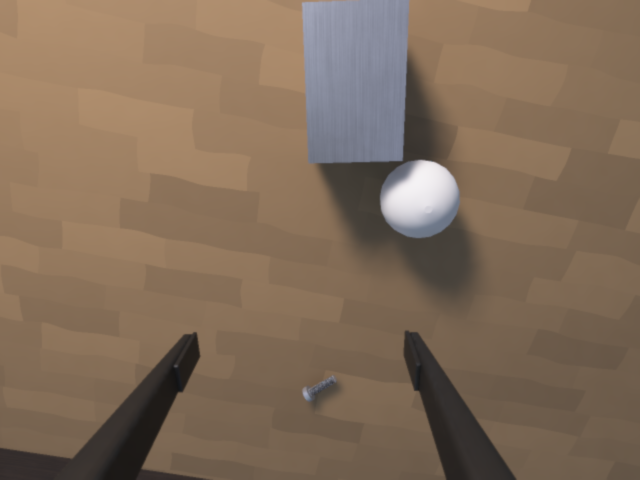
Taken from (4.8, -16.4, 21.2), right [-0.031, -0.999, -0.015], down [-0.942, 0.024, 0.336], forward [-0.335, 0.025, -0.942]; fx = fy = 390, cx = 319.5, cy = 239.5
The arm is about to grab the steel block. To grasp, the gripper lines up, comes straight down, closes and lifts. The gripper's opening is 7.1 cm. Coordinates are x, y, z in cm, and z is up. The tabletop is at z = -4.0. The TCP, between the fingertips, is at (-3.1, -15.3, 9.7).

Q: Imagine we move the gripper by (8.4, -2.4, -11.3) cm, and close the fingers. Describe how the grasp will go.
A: It's held firmly, and lifts cleanly.

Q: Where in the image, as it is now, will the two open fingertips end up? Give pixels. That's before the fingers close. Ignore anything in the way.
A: (285, 91) and (415, 88)

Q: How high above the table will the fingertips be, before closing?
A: 2.4 cm
